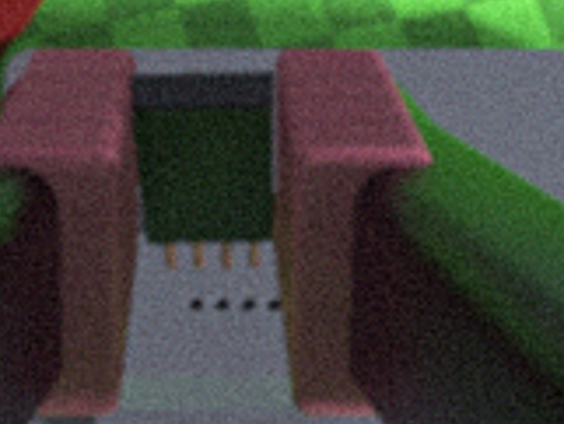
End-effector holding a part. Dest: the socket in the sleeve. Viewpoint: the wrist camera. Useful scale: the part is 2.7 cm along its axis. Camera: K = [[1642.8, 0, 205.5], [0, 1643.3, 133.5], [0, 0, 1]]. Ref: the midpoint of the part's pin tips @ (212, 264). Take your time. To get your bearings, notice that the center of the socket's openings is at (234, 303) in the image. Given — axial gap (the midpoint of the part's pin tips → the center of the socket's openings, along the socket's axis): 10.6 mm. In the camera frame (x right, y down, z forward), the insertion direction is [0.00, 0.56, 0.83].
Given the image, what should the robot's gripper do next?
Swing the part's back end 2.1 degrees right, pivoting on its lower end. Shift the part 0.0021 m right and 0.0018 m away from the camera. Then guide it straight in.
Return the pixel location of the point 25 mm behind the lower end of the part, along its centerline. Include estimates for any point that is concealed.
(202, 106)
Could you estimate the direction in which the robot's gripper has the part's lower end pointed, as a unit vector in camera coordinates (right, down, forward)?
[0.04, 0.57, 0.82]
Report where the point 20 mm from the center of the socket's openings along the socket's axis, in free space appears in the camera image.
(237, 193)
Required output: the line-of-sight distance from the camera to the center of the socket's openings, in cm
16.1 cm
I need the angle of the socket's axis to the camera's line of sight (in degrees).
28.4 degrees
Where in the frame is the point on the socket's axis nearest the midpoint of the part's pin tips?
(235, 248)
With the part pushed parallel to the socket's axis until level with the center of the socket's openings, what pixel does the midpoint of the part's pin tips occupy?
(212, 319)
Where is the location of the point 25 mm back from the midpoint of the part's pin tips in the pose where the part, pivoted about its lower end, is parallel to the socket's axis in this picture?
(214, 107)
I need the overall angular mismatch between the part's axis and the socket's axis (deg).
2.1 degrees
